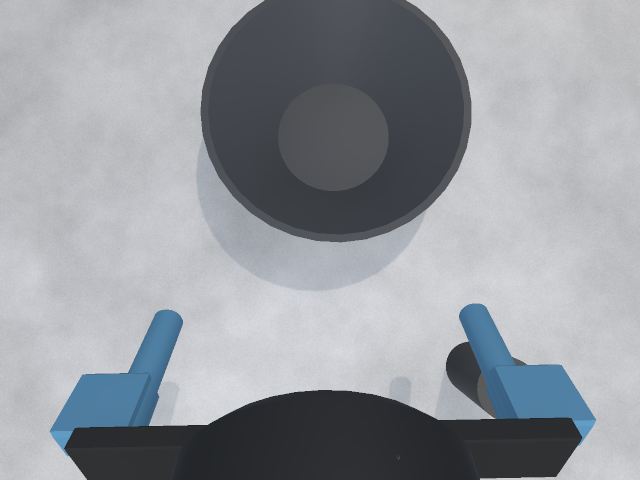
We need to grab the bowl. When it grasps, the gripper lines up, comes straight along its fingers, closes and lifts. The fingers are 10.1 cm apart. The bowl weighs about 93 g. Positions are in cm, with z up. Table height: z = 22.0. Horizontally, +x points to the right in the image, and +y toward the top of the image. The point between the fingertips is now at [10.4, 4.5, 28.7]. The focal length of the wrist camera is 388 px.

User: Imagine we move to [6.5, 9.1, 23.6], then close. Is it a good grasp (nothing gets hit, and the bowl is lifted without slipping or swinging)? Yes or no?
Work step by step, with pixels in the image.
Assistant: Open fingertips: [144, 215] and [342, 211]
Their height above the table: 1.6 cm
Way in: a finger hits the bowl at [353, 239].
Answer: No
